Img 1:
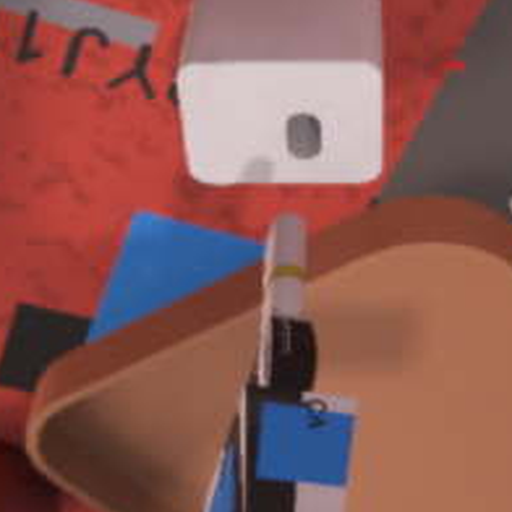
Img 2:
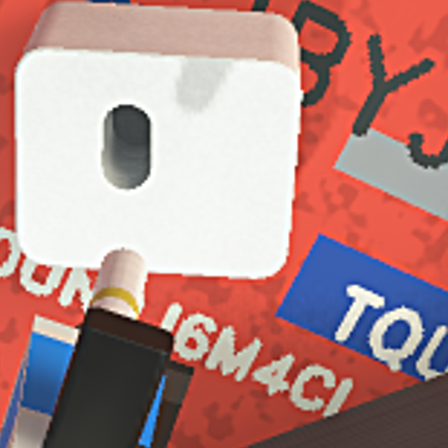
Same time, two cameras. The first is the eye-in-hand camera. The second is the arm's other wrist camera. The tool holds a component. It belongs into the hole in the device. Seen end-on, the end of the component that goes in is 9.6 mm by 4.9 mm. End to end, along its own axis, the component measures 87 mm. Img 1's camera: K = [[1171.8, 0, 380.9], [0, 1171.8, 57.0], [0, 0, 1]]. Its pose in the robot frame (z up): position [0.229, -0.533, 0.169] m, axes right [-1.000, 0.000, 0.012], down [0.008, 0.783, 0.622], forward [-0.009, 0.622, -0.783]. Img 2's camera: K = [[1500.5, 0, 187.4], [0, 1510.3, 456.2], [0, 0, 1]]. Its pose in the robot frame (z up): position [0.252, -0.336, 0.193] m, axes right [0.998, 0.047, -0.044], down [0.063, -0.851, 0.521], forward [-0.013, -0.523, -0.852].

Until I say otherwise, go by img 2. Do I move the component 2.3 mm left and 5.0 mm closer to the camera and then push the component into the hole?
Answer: No. Turn the component 16 degrees counterclockwise, as seen from its tail end. Then make that move, and guide it straight in.
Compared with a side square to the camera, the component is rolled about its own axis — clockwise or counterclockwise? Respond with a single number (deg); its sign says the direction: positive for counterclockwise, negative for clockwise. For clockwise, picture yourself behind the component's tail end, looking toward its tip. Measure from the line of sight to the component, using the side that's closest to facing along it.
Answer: -4
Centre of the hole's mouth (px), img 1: [303, 136]
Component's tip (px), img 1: [285, 234]
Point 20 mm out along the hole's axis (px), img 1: [298, 222]
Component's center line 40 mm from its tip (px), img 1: [277, 476]
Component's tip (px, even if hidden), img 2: [118, 286]
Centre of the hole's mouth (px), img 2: [126, 147]
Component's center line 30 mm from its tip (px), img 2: [81, 431]
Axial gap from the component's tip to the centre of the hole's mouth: 27.4 mm
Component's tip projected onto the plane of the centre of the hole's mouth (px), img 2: [137, 190]
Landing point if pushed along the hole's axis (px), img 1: [294, 113]
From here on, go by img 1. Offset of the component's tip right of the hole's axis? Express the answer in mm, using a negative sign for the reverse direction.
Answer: -1.9
